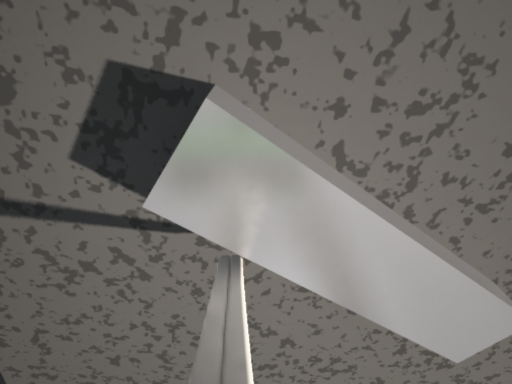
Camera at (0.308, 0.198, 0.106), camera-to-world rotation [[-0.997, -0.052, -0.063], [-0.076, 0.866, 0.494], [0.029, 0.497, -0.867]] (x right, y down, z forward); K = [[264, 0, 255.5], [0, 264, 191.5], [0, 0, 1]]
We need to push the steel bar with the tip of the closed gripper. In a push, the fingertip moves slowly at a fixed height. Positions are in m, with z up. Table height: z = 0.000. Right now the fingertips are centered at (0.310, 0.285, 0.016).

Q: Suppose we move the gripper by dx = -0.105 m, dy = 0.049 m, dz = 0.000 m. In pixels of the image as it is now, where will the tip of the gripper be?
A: (411, 328)

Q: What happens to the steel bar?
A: It slides along with almost no turn.

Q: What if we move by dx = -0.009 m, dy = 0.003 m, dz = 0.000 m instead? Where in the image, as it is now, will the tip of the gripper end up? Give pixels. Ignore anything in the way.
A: (249, 263)

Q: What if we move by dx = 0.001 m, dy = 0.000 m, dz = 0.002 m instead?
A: (227, 260)
